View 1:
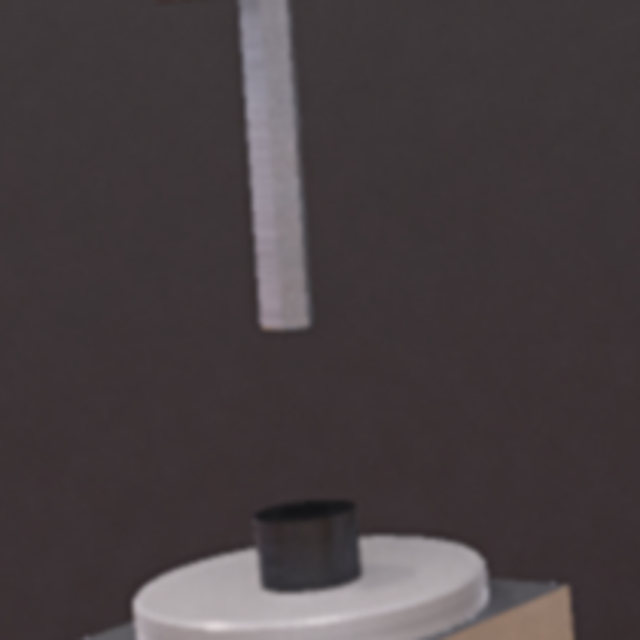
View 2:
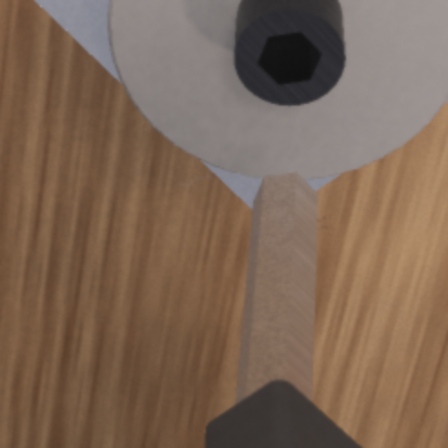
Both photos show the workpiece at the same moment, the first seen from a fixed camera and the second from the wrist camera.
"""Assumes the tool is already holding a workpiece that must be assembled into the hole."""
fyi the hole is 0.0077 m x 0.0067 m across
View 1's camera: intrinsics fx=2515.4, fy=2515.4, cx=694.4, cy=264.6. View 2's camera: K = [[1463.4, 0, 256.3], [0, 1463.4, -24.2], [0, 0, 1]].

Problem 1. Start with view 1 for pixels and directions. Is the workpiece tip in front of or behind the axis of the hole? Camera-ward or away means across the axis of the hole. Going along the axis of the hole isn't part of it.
Behind
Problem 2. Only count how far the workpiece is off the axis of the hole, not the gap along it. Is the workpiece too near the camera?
No
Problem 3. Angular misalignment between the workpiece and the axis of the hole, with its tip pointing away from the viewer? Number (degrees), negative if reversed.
-1
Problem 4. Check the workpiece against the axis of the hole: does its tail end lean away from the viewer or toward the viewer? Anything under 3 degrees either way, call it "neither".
neither
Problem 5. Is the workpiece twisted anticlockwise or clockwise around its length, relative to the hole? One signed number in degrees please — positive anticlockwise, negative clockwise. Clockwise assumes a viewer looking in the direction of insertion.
0
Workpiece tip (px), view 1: (287, 327)
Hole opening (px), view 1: (304, 510)
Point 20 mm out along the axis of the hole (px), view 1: (289, 355)
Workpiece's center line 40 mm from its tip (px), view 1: (266, 10)
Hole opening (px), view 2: (289, 58)
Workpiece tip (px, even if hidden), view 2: (285, 195)
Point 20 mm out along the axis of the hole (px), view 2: (289, 156)
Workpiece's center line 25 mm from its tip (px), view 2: (275, 366)
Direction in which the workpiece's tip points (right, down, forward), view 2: [0.05, -0.47, 0.88]
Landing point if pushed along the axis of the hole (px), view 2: (286, 77)
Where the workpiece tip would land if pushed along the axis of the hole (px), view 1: (305, 506)
